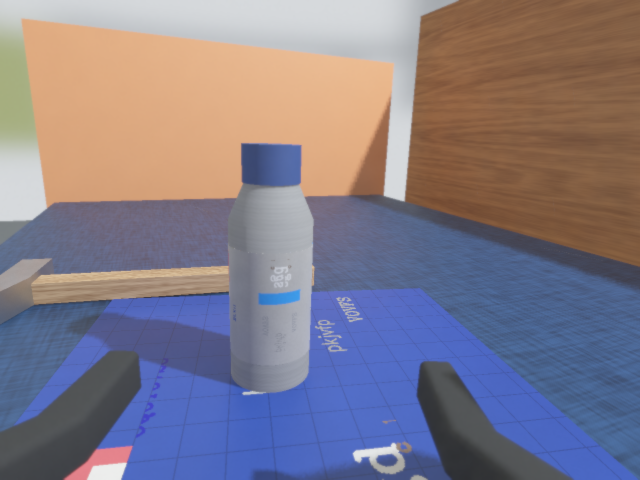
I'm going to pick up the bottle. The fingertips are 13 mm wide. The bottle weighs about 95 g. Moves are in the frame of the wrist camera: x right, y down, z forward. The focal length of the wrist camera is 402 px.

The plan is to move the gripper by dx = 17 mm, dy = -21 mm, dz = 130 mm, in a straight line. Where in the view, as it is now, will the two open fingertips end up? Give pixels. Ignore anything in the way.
(261, 269) and (394, 274)

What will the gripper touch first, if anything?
The bottle

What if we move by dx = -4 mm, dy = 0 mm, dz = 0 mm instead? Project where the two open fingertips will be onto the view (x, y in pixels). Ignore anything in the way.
(125, 371) and (403, 380)

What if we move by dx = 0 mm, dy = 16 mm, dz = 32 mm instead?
(178, 385) and (397, 392)

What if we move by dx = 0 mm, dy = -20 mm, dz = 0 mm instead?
(140, 305) and (418, 315)

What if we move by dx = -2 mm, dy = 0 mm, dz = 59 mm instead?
(195, 328) and (382, 334)

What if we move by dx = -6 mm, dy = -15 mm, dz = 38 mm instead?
(169, 301) and (379, 309)
